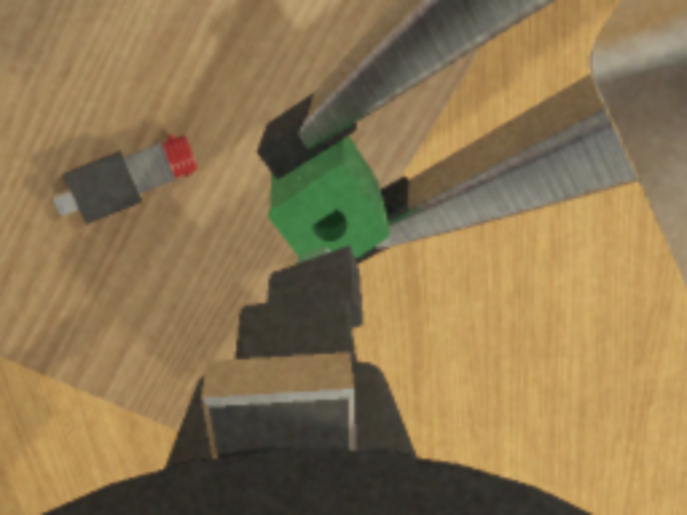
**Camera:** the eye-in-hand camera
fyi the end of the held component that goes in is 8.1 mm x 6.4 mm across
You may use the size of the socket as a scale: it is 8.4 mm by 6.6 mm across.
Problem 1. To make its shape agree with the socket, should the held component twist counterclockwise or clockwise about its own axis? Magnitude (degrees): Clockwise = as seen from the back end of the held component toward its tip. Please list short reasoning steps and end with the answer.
Across its tip, its midline runs from [301, 261] to [328, 252]
Matched to the socket, that would run from [303, 264] to [326, 249]
So it's rolled about 13° clockwise
So: counterclockwise, 13°

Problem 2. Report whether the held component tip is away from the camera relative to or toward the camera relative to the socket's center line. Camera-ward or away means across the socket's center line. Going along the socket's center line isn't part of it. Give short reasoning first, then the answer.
Tip at [314, 257], socket at [329, 225]
Gap along the axis ≈ 11.1 mm
Pushed straight in, it lands at [313, 235]
Its miss has a component of 9.4 px away from the camera
Scale that way ≈ 3.95 px/mm
Offset = 9.4 / 3.95 = 2.4 mm
So: away

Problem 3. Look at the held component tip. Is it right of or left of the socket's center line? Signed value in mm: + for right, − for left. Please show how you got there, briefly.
Tip at [314, 257], socket at [329, 225]
Gap along the axis ≈ 11.1 mm
Pushed straight in, it lands at [313, 235]
Its miss has a component of 16.4 px left
Scale that way ≈ 4.23 px/mm
Offset = 16.4 / 4.23 = 3.9 mm
So: -3.9

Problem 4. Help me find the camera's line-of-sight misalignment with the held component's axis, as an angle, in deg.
27°

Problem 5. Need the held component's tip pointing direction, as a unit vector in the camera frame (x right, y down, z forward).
[0.04, -0.62, 0.78]
